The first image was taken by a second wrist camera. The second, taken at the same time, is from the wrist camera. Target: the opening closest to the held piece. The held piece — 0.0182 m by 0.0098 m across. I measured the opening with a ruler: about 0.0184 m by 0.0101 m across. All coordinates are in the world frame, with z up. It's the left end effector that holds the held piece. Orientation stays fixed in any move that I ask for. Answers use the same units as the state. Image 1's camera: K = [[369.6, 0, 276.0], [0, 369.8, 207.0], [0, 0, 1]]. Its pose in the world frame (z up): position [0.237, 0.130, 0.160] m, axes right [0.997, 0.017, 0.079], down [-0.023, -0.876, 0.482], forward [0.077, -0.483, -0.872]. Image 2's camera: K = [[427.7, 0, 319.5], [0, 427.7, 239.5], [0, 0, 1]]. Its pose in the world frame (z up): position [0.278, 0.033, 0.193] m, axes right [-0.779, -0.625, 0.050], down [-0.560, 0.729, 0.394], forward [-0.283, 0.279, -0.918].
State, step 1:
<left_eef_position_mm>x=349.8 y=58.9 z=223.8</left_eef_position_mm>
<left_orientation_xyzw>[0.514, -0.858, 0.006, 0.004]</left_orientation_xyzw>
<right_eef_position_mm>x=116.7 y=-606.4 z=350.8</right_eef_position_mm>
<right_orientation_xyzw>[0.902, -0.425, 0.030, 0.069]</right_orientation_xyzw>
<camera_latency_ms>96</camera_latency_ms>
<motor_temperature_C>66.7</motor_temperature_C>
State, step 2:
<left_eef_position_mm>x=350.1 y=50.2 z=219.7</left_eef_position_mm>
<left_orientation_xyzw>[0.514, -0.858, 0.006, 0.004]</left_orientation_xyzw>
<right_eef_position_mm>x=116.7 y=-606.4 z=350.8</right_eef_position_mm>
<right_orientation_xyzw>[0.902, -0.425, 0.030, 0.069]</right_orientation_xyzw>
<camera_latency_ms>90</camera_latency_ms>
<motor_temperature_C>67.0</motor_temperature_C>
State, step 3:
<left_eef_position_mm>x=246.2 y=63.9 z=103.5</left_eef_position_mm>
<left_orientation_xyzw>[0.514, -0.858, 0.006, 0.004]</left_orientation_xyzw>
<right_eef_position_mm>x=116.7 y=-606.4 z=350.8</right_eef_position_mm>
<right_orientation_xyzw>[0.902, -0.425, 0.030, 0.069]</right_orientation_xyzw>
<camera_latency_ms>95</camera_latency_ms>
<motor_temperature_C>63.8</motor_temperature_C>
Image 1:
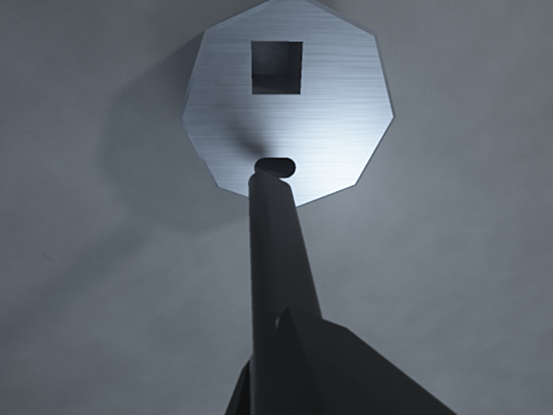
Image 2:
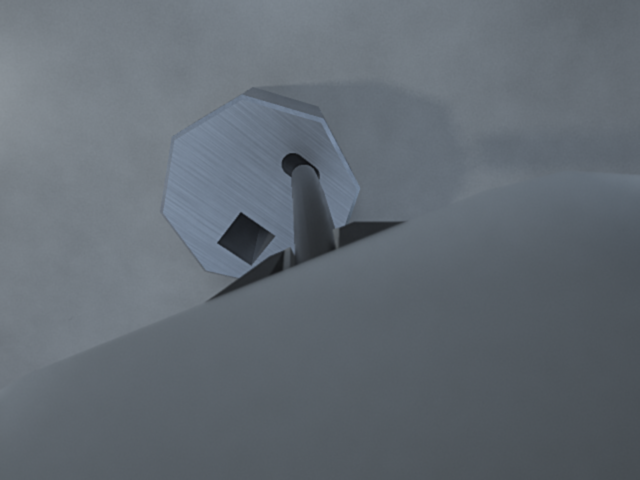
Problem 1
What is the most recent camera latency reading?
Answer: 95 ms

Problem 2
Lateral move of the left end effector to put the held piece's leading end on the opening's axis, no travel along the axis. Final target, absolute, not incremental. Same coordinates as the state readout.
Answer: x=249.5 y=64.1 z=103.5
